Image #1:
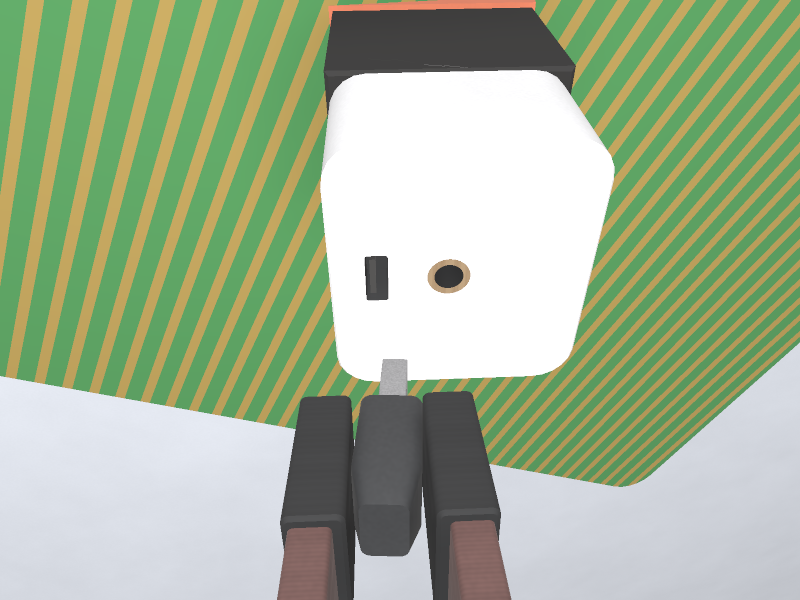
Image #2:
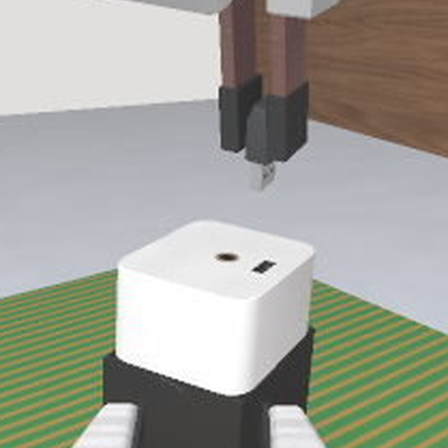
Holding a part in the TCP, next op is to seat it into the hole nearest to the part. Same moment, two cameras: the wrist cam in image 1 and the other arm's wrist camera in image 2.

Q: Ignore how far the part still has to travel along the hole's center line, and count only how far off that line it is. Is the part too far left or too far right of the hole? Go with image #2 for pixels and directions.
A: left
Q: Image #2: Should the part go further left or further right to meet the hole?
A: right
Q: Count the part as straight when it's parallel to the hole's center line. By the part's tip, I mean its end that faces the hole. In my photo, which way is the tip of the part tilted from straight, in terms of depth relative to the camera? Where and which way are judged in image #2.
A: Away from the camera
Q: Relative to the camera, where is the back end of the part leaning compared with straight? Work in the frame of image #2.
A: Toward the camera
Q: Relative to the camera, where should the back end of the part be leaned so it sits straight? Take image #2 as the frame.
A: Away from the camera
